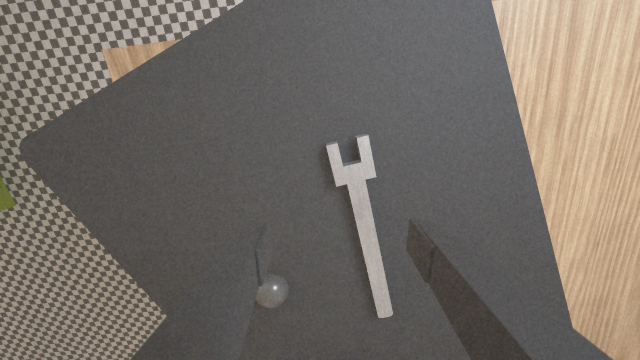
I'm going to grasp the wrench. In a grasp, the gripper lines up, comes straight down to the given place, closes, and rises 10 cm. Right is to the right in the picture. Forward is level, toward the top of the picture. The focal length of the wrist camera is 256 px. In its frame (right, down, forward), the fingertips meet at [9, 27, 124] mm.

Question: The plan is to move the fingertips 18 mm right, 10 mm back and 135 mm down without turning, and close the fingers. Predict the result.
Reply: It swings in the fingers, since they grip too far from its center of mass.

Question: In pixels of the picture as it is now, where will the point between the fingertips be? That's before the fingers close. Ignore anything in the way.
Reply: [345, 172]

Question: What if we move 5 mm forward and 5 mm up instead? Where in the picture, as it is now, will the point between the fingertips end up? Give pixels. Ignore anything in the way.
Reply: [340, 231]

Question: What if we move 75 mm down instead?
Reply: [331, 183]

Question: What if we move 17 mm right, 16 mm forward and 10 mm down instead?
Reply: [371, 196]

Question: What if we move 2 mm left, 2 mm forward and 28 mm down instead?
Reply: [331, 207]

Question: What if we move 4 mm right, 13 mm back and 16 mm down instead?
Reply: [343, 239]

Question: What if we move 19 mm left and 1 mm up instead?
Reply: [299, 236]

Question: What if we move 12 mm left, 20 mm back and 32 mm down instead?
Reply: [314, 237]

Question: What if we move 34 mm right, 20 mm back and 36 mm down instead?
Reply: [386, 232]
